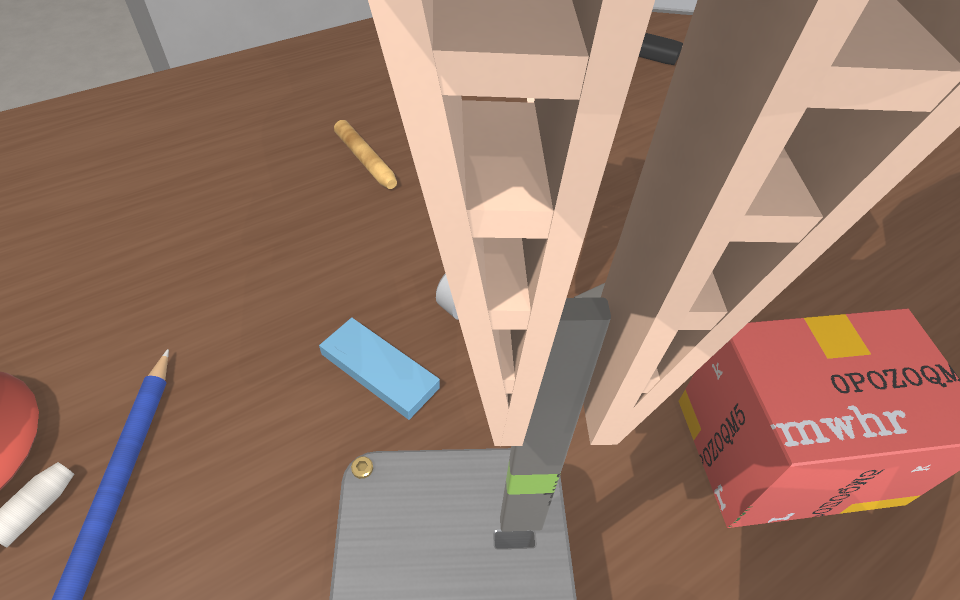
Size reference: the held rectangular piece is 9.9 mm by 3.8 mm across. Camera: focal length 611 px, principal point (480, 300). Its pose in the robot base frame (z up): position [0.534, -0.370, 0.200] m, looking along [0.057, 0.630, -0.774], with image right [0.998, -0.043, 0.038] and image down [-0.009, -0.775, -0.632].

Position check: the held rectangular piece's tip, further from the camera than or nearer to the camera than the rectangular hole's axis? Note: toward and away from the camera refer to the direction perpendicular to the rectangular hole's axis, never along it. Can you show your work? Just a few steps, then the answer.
Lower end at (521, 522), rectangular hole at (514, 539)
Gap along the axis ≈ 16.0 mm
Pushed straight in, it lands at (515, 544)
Its miss has a component of 5.0 px nearer to the camera
Scale that way ≈ 3.93 px/mm
Offset = 5.0 / 3.93 = 1.3 mm
Answer: nearer

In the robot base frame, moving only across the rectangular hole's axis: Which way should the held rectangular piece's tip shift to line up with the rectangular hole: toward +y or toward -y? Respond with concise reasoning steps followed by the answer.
Move to the right ≈ -0.5 mm, along [0.95, -0.33, 0.00]
Move further from the camera ≈ 1.3 mm, along [0.33, 0.95, 0.00]
y: -0.5 × -0.33 + 1.3 × 0.95 = 1.4 mm
Answer: +y

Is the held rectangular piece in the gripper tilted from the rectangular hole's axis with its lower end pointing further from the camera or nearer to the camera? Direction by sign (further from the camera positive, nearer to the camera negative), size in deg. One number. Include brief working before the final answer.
If it were straight, the held rectangular piece would be seen about 20° from end-on
It's seen about 20° from end-on
Its rear end leans 20 - 20 = 0°
Answer: 0

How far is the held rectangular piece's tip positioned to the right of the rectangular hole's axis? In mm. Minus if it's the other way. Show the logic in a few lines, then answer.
Lower end at (521, 522), rectangular hole at (514, 539)
Gap along the axis ≈ 16.0 mm
Pushed straight in, it lands at (515, 544)
Its miss has a component of 2.1 px to the right
Scale that way ≈ 3.94 px/mm
Offset = 2.1 / 3.94 = 0.5 mm
Answer: +0.5

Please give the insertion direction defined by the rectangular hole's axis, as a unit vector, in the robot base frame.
[0.00, 0.00, -1.00]

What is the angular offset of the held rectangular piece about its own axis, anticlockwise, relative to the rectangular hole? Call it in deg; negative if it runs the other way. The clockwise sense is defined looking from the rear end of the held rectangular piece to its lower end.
0

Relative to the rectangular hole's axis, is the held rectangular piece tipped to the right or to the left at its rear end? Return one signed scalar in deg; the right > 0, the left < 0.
0

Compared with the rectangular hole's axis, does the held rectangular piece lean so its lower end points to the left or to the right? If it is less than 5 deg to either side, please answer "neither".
neither

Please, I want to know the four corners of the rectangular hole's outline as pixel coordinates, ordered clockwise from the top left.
(494, 531), (534, 530), (535, 546), (495, 548)

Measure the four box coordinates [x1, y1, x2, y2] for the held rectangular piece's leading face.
[499, 514, 543, 531]

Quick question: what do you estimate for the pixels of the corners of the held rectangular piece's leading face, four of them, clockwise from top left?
(499, 515), (541, 514), (543, 530), (500, 531)

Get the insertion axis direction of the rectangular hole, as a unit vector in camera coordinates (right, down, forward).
[-0.04, 0.63, 0.77]

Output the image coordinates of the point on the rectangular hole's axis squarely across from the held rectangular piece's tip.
(520, 516)

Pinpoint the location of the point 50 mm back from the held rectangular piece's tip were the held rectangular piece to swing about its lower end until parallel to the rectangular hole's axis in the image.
(547, 421)

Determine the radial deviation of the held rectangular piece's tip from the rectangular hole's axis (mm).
1.4 mm
